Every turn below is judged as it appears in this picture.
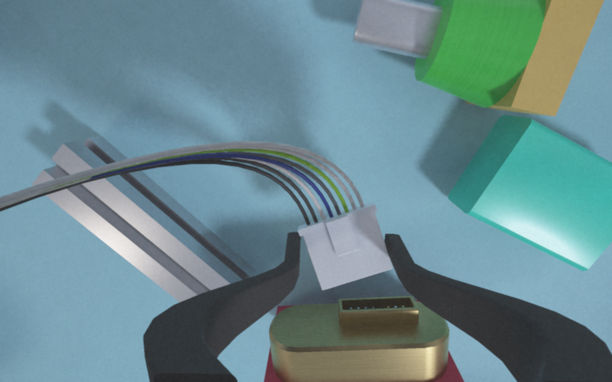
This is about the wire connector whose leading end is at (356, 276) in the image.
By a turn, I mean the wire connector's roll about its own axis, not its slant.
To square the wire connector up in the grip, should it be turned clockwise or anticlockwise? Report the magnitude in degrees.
anticlockwise, 2°
